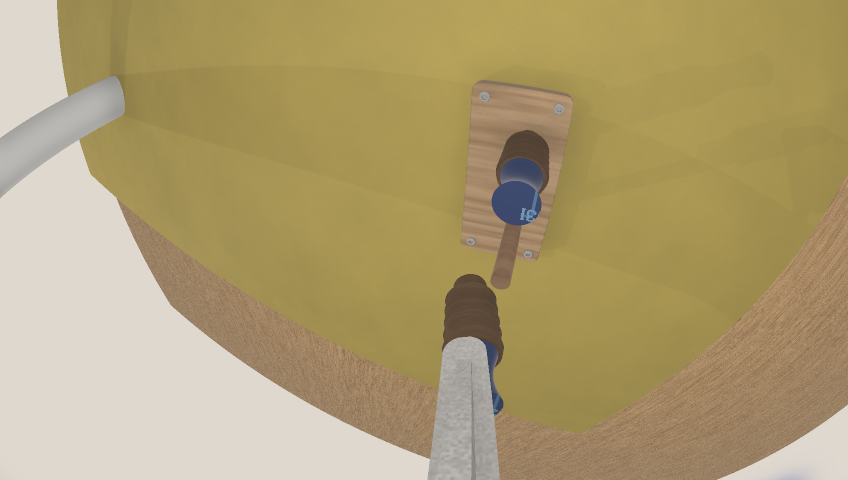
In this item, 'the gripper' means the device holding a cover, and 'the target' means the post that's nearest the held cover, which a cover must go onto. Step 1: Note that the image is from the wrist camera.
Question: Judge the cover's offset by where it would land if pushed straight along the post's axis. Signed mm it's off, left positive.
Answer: 10 mm
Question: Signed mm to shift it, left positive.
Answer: -10 mm
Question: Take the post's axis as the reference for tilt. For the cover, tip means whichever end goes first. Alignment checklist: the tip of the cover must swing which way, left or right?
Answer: right
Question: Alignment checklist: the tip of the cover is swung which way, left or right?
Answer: left
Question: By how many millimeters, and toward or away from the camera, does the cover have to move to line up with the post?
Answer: 4 mm toward the camera.
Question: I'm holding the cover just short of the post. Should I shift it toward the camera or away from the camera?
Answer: I should shift it toward the camera.
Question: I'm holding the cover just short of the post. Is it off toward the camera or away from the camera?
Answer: It's off away from the camera.
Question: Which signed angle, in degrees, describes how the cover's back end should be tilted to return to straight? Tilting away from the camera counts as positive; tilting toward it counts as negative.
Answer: +13°
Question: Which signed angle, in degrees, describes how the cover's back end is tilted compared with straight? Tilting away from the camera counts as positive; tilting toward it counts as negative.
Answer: -13°
